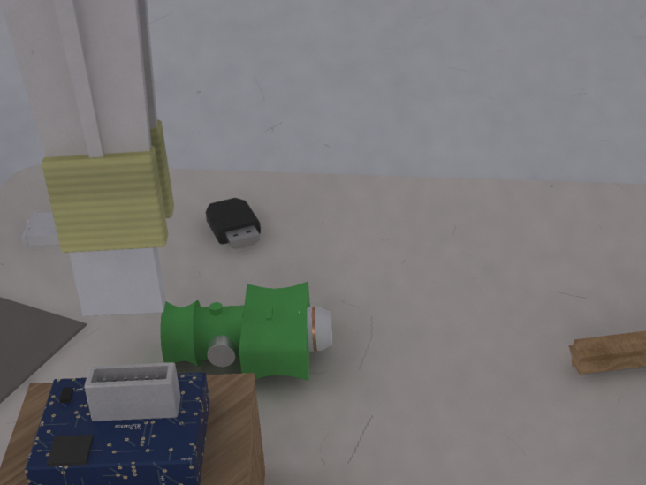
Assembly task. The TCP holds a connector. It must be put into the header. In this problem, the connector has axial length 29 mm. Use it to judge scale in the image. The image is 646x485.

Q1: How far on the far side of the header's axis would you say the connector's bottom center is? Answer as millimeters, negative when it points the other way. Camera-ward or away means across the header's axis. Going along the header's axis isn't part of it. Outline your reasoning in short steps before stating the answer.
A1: Bottom at (124, 308), header at (129, 374)
Gap along the axis ≈ 28.2 mm
Pushed straight in, it lands at (140, 391)
Its miss has a component of 19.8 px closer to the camera
Scale that way ≈ 2.3 px/mm
Offset = 19.8 / 2.3 = 8.6 mm
Final answer: -8.6
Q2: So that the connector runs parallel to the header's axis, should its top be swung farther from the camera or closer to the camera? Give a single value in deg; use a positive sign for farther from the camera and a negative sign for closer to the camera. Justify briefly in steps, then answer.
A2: If it were straight, the connector would be seen about 55° from end-on
It's seen about 55° from end-on
Its top leans 55 - 55 = 0°
Final answer: 0
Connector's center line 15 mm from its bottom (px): (115, 260)
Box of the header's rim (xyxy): [90, 365, 168, 382]
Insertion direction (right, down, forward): [0.08, 0.86, 0.50]
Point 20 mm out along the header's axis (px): (118, 316)
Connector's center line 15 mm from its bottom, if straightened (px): (115, 260)
